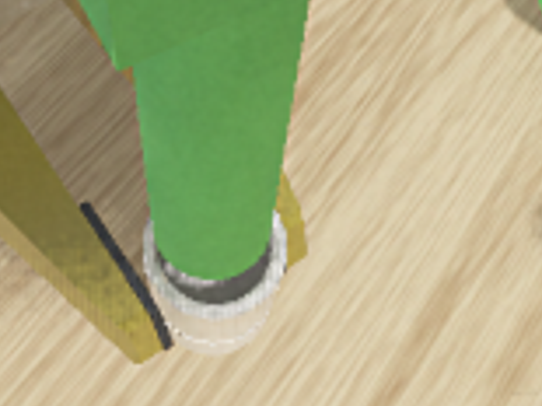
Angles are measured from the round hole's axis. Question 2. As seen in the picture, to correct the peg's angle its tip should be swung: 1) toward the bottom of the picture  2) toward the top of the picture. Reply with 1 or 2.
2
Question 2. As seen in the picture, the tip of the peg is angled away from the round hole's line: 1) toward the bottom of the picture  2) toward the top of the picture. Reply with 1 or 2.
1
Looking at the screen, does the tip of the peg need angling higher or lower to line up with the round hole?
Higher
